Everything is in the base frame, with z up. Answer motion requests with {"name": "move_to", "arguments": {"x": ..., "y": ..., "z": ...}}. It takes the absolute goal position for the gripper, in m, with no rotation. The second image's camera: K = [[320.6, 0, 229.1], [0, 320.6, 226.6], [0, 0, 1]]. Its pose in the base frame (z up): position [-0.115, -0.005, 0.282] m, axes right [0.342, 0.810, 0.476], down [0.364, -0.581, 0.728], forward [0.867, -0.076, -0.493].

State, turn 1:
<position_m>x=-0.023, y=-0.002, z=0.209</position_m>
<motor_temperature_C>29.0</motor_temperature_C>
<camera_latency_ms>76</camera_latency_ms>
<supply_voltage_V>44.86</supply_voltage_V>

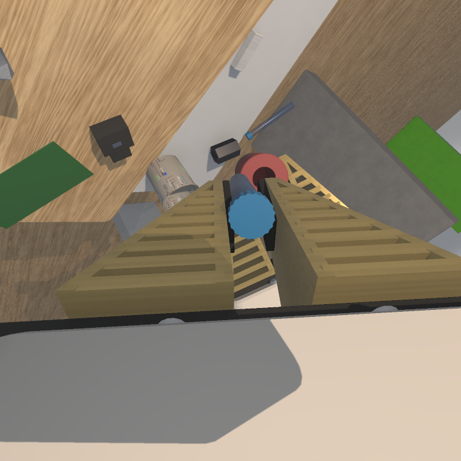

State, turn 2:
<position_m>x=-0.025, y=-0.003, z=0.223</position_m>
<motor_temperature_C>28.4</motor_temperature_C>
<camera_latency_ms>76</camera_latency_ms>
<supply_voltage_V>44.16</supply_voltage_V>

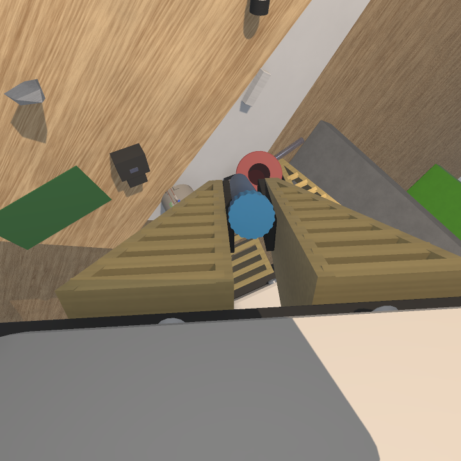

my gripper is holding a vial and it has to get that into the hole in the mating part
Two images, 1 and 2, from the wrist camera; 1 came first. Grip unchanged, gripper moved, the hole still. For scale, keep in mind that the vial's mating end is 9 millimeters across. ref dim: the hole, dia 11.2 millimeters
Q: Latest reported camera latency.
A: 76 ms

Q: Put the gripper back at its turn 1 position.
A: {"name": "move_to", "arguments": {"x": -0.023, "y": -0.002, "z": 0.209}}
